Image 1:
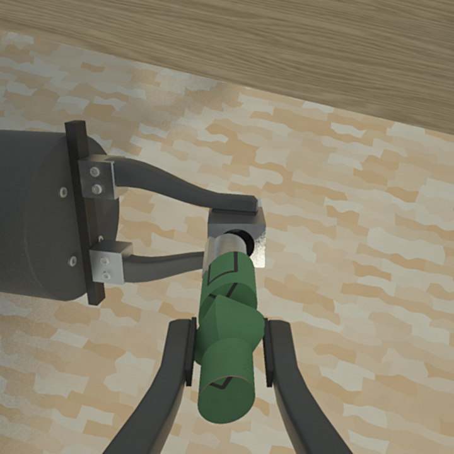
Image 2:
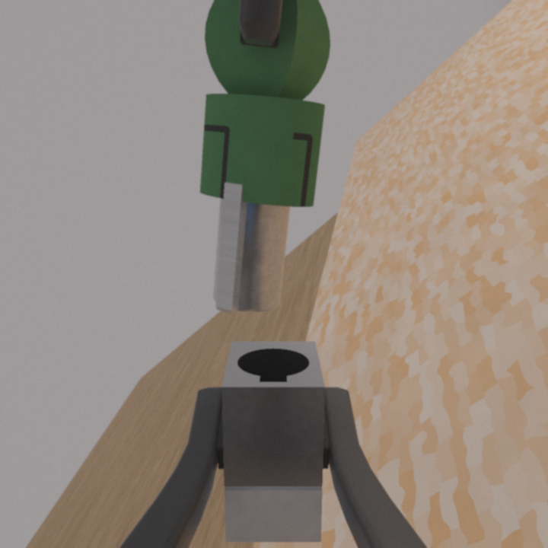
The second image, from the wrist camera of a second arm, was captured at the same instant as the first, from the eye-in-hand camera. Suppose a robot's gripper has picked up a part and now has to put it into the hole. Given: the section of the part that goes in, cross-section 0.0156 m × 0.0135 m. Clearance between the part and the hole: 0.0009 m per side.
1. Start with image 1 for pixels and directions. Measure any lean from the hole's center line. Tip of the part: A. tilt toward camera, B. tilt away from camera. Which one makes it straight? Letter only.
B
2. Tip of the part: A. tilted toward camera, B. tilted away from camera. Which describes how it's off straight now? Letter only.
A
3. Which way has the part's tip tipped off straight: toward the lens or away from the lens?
Toward the lens, by 6°.
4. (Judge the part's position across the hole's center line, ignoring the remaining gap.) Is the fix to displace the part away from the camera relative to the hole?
Yes
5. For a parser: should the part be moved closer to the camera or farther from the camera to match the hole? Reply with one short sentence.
It should be moved farther from the camera.
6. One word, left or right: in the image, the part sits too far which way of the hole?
left
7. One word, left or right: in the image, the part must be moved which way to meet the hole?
right
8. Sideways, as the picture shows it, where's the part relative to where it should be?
Too far left
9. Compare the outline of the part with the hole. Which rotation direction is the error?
Clockwise
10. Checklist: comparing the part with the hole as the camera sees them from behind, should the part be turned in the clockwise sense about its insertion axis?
No
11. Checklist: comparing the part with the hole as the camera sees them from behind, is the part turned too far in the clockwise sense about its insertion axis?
Yes
